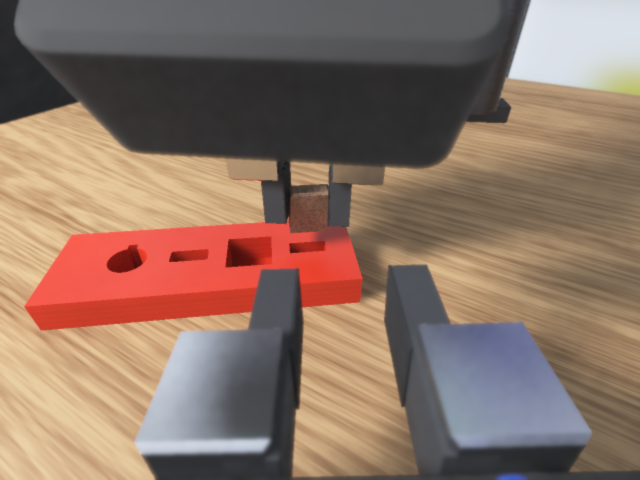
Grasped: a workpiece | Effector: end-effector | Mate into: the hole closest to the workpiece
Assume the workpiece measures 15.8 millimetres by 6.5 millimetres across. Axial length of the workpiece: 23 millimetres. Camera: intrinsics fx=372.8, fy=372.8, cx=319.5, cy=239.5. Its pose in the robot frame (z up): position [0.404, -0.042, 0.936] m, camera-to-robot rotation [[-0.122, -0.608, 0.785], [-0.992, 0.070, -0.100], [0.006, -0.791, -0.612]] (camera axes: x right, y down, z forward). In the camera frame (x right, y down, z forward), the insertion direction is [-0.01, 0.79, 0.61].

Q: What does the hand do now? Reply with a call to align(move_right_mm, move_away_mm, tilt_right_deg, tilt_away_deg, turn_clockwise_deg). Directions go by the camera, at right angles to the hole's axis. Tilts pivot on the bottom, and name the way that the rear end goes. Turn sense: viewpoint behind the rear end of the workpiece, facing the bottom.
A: align(0.2, -2.8, -3, 12, 2)

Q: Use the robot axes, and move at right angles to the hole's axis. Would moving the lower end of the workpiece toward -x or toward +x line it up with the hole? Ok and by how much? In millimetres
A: -x, 2.8 mm

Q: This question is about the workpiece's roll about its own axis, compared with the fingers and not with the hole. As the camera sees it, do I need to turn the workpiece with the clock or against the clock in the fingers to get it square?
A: with

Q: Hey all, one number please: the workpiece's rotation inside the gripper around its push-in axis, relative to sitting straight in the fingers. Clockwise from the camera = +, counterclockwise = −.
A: -13°

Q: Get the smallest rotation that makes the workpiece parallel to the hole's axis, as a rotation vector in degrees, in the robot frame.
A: [-2, 12, 0]

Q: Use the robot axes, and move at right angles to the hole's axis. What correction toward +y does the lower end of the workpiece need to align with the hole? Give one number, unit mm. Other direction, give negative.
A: 0.1

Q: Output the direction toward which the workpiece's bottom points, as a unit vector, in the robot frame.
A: [0.21, 0.04, -0.98]

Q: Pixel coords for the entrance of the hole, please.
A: (307, 246)

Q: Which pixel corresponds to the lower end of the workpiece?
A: (307, 228)

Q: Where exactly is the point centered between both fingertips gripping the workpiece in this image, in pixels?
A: (308, 213)

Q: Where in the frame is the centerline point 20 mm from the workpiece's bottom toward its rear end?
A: (309, 195)

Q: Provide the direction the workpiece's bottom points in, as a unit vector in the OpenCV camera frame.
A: [-0.07, 0.65, 0.76]

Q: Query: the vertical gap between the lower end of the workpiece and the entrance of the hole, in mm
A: 8.5 mm

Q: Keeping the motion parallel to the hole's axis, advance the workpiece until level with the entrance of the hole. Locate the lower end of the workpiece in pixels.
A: (307, 243)

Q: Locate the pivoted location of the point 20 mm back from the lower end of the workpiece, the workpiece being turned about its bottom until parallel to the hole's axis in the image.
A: (306, 188)
